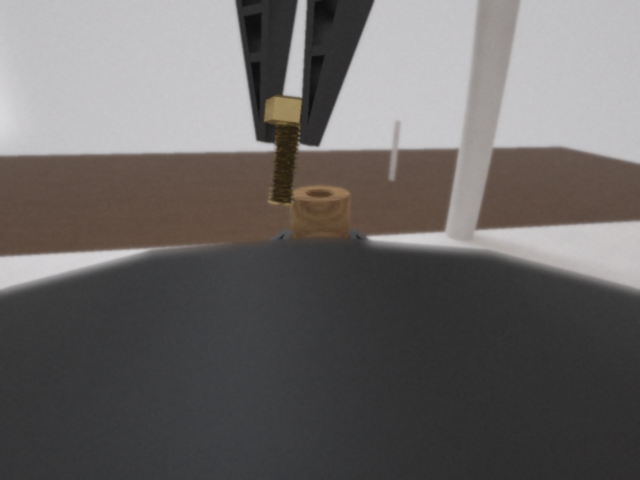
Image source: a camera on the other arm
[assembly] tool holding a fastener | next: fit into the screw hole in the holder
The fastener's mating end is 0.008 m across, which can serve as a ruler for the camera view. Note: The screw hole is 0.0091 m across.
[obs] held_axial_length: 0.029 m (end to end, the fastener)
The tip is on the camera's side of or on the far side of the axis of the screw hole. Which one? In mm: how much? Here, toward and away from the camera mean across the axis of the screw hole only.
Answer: camera's side, 16.6 mm
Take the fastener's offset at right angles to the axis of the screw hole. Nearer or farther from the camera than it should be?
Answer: nearer
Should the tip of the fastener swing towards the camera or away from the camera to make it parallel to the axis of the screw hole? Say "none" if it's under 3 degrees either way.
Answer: away
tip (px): (280, 203)
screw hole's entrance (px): (320, 193)
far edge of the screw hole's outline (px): (319, 189)
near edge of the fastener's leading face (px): (280, 204)
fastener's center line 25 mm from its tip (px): (289, 115)
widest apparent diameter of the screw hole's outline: 26 px
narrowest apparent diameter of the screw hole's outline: 7 px
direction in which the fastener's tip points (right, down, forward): [-0.12, 0.97, 0.19]
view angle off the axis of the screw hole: 74 degrees
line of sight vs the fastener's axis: 85 degrees
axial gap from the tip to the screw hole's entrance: 1.6 mm
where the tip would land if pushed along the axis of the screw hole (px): (281, 208)
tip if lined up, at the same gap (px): (320, 188)
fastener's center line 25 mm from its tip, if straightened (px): (276, 113)
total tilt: 15 degrees
